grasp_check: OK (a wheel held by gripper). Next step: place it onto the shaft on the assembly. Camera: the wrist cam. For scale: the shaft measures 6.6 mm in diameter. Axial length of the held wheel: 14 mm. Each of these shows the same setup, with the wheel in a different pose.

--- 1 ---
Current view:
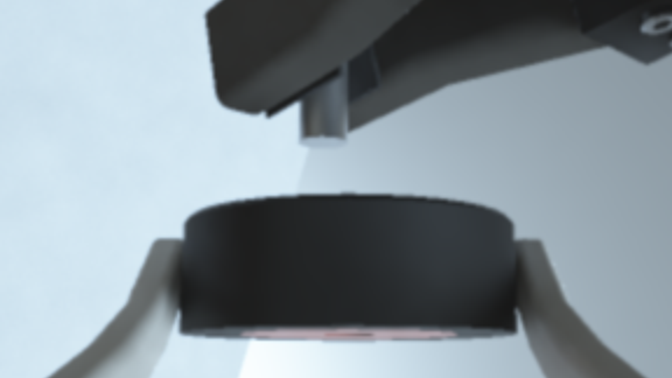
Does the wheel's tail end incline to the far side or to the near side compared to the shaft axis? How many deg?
0 degrees
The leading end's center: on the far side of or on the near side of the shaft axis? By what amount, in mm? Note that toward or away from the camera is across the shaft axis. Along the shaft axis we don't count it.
2.1 mm to the near side
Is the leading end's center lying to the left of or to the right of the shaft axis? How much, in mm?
3.6 mm right
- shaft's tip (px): (322,142)
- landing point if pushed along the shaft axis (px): (350,139)

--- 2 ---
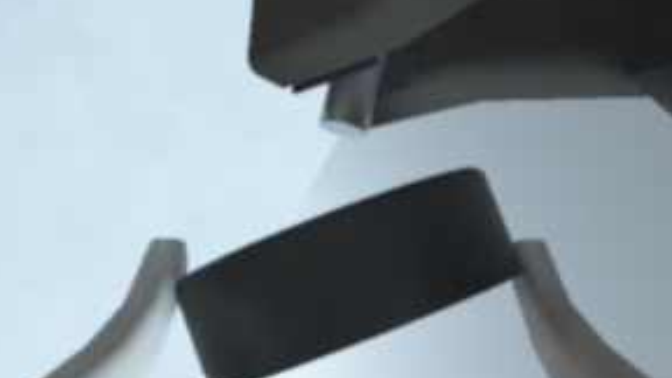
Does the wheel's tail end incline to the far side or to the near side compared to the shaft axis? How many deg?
4 degrees to the far side
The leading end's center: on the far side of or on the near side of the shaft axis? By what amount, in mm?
0.4 mm to the far side
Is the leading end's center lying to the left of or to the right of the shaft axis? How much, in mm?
1.3 mm right
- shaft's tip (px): (342,129)
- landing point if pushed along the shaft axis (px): (351,132)

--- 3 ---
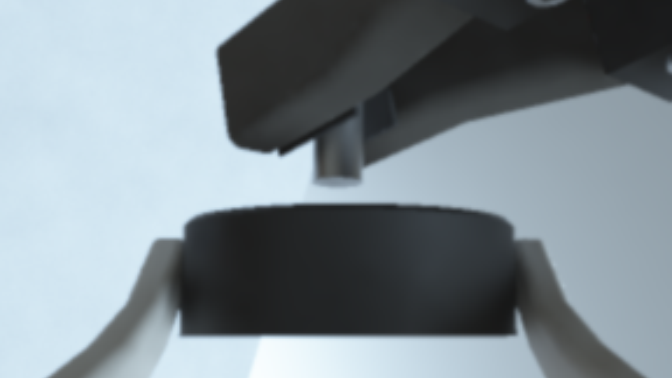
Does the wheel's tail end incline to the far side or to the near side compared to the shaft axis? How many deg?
3 degrees to the far side
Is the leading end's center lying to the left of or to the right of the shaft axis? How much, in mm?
1.6 mm right
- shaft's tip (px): (337,182)
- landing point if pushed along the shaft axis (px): (349,182)

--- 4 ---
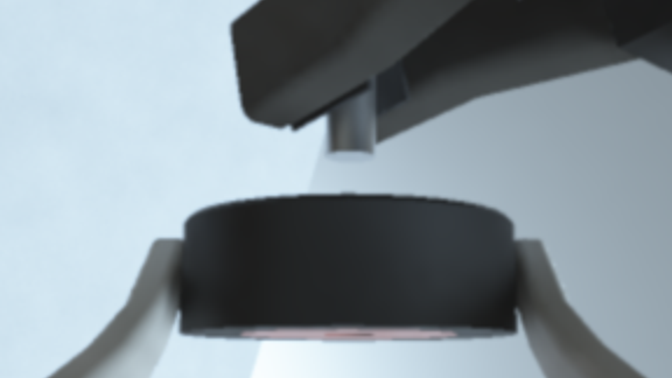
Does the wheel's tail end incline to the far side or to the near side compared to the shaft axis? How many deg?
0 degrees
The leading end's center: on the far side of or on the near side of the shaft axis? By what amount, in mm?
0.0 mm
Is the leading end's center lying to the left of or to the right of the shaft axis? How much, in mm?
0.0 mm
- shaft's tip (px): (350,157)
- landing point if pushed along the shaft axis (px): (350,157)
